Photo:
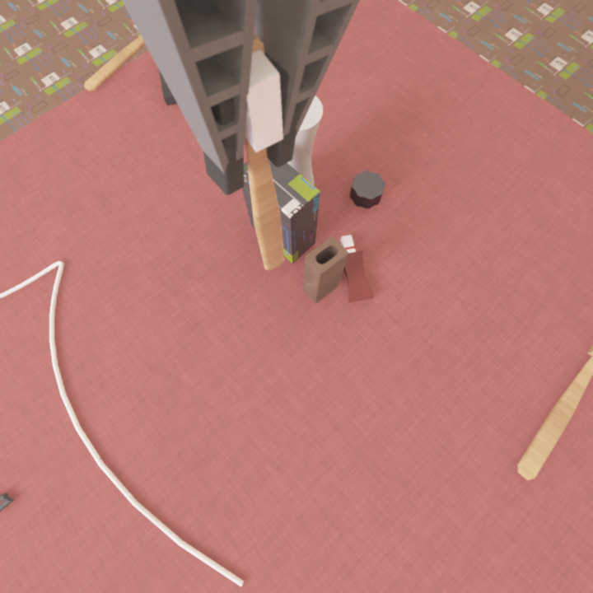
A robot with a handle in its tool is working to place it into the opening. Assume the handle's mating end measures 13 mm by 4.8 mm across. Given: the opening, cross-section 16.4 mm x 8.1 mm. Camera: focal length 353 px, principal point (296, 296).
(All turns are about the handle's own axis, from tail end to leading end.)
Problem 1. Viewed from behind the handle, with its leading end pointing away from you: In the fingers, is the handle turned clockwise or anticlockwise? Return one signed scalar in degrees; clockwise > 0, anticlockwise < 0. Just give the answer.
+8.7
